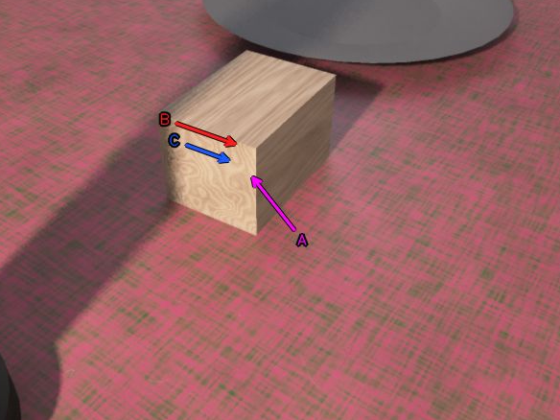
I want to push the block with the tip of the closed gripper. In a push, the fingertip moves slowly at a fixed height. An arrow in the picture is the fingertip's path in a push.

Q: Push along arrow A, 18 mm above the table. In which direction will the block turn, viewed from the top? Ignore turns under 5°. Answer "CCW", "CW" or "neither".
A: CW
